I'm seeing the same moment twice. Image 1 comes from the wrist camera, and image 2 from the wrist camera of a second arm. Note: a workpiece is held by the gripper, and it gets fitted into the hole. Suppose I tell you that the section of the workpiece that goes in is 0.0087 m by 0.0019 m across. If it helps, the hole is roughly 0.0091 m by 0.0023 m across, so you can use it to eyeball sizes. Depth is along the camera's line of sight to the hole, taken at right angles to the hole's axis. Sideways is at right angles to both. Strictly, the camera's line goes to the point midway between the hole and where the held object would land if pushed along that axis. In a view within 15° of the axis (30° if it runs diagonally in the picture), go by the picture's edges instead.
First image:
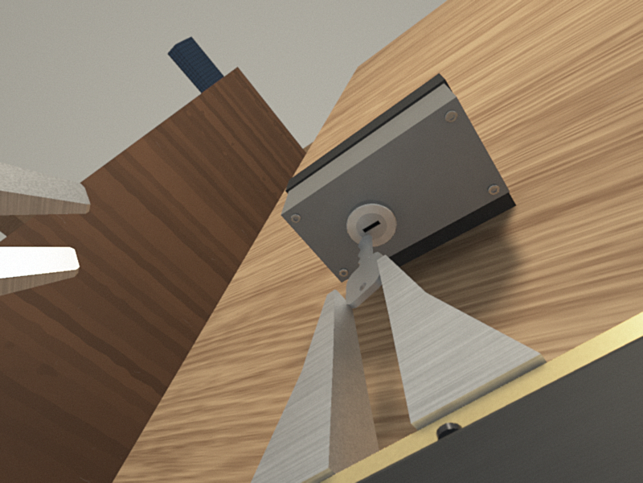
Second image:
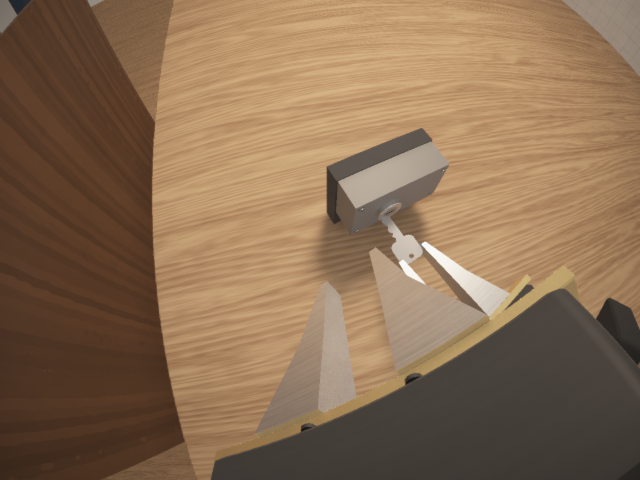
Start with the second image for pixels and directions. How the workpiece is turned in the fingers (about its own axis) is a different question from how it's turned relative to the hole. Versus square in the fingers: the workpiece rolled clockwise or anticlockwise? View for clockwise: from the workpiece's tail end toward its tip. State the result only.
anticlockwise
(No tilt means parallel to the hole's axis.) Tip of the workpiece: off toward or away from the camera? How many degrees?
Away, 2°
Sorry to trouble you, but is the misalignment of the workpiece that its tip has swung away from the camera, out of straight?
Yes
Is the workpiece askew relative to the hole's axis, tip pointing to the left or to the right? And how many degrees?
left, 3°
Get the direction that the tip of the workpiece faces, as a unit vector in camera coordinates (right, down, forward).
[-0.49, -0.78, 0.38]
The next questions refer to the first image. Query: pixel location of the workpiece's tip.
(364, 238)
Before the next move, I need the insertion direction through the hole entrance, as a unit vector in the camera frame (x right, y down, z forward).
[0.08, -0.54, 0.84]
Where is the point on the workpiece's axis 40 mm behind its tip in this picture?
(365, 286)
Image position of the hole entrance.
(371, 226)
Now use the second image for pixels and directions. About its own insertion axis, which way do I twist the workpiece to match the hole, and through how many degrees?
Clockwise, through 14 degrees.
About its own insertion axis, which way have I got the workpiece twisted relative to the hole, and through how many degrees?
Counterclockwise, through 14 degrees.
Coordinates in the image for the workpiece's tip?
(383, 217)
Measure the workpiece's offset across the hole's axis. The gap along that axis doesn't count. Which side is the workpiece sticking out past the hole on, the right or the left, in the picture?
left
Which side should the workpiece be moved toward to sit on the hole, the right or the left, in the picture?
right
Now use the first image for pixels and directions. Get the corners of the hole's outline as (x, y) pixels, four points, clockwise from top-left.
(362, 229), (378, 220), (380, 223), (364, 232)
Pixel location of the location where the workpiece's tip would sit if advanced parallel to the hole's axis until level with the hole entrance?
(364, 238)
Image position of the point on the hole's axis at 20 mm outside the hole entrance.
(372, 249)
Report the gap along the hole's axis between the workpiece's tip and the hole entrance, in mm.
0.3 mm
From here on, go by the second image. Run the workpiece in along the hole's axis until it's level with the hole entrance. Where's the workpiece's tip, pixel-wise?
(383, 217)
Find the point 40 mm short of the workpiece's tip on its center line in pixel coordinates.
(410, 254)
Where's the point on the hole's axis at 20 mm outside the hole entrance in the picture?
(402, 231)
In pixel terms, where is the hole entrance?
(390, 212)
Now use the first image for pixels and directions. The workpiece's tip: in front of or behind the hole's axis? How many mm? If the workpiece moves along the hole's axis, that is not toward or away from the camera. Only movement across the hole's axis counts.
behind, 6.4 mm
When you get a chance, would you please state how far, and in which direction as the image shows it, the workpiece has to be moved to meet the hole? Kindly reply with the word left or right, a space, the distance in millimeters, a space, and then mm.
right 3.7 mm
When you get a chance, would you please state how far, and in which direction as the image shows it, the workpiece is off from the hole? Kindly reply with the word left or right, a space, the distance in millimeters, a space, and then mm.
left 3.7 mm
